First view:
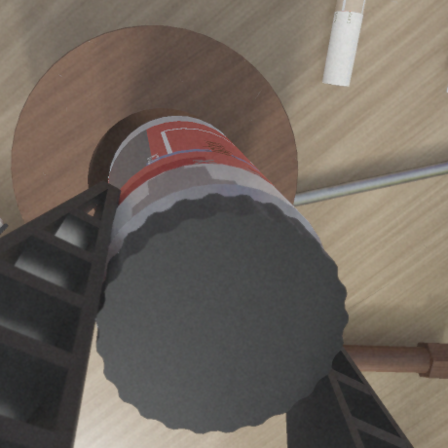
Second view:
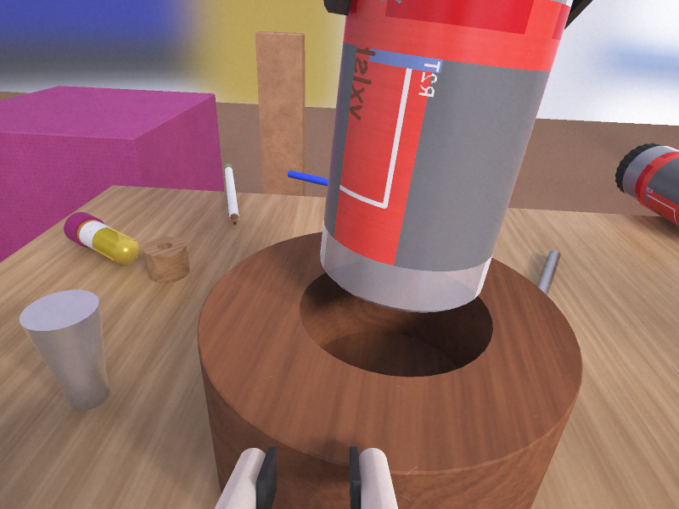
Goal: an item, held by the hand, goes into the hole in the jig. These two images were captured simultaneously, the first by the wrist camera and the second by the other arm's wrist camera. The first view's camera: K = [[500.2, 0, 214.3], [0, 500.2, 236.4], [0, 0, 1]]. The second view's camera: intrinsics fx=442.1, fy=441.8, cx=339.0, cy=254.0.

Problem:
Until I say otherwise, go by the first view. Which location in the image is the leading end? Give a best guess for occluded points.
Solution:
(177, 183)
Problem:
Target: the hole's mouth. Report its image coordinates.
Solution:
(163, 184)
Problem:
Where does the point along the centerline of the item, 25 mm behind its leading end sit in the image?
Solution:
(183, 201)
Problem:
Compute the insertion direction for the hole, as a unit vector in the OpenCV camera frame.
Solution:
[-0.09, -0.33, 0.94]
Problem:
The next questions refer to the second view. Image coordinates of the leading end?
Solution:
(399, 268)
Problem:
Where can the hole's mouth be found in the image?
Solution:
(394, 307)
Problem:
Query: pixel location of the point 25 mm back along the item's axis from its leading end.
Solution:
(413, 199)
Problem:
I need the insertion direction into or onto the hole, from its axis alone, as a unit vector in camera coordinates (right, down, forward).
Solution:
[-0.04, 0.87, 0.49]
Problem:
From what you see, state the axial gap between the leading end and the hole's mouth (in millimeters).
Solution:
11.7
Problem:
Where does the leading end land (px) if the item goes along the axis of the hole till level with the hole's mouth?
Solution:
(396, 296)
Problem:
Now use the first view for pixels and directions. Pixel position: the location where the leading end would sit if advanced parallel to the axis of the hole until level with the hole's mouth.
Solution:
(176, 176)
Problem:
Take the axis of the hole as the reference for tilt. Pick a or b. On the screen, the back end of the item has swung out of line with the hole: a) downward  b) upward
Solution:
a
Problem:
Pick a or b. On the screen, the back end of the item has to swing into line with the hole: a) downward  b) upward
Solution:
b
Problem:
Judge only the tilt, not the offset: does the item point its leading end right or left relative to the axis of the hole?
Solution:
left
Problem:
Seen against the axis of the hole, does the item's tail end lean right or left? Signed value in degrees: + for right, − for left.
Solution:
4
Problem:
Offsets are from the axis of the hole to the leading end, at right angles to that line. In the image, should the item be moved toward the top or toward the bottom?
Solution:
Bottom
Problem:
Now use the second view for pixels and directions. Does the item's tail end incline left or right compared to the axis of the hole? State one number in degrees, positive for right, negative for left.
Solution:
4
